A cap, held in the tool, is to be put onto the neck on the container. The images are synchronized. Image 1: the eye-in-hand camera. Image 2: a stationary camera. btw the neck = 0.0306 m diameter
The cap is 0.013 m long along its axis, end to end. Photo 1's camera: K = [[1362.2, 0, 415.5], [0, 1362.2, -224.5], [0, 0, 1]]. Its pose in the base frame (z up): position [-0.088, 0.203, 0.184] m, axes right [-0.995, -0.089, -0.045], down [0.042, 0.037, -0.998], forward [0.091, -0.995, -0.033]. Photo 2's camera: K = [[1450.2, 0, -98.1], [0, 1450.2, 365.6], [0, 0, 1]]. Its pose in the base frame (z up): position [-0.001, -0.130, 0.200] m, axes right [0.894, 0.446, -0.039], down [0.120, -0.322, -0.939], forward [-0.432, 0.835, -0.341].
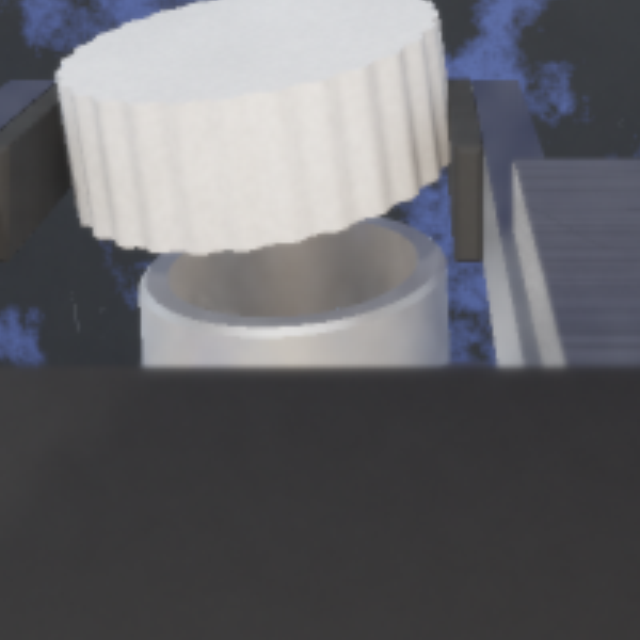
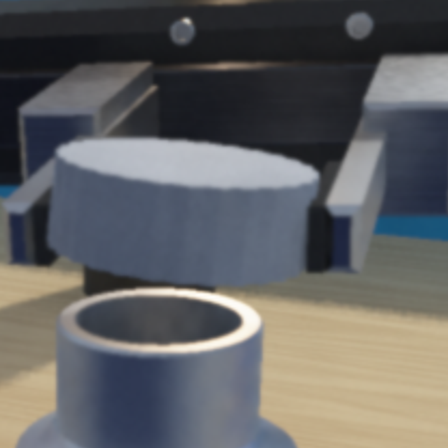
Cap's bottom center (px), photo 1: (268, 167)
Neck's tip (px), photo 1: (293, 263)
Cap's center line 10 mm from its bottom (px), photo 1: (254, 70)
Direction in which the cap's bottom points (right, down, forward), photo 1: [0.13, 0.99, 0.09]
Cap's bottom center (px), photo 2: (174, 252)
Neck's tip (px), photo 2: (158, 318)
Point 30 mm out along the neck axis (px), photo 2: (163, 117)
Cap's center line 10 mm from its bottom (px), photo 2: (182, 184)
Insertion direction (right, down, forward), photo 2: [0.04, 0.94, 0.34]
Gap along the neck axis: 10.1 mm
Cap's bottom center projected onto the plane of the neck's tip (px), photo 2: (173, 317)
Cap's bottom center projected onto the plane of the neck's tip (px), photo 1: (273, 268)
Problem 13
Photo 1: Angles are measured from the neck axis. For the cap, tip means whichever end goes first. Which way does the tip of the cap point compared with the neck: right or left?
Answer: Right
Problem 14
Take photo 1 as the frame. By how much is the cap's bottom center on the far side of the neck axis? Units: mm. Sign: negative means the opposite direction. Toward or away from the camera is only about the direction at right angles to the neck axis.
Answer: -0.8
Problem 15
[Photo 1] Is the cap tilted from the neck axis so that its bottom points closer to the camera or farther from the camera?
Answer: Farther
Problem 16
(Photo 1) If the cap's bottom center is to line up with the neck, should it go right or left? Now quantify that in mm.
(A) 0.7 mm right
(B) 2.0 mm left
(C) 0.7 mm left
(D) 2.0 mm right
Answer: D
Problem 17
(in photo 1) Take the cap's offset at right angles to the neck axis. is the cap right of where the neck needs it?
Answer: no
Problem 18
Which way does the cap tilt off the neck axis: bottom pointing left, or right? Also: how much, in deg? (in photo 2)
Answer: 5 degrees left
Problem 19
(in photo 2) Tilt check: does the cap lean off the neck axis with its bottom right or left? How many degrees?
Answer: 5 degrees left
